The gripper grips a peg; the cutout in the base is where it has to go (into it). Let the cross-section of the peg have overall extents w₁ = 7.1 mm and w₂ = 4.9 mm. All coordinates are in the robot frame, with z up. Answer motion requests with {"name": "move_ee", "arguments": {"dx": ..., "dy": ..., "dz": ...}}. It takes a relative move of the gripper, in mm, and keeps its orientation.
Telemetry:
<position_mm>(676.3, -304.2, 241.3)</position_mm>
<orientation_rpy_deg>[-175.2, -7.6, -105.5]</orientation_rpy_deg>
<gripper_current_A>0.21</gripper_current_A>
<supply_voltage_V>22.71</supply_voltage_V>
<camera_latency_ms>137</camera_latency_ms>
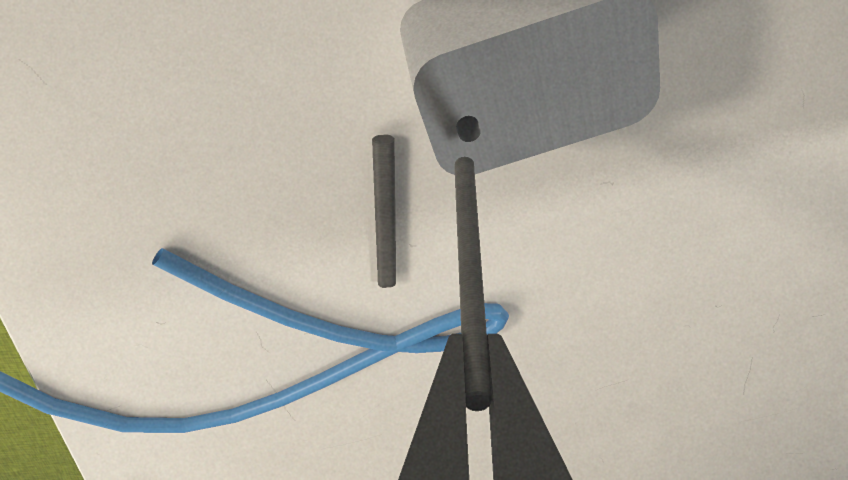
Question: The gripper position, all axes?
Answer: (676.3, -304.2, 241.3)

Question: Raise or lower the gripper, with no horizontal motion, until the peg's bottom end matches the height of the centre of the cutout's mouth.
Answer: {"name": "move_ee", "arguments": {"dx": 0.0, "dy": 0.0, "dz": -8.8}}
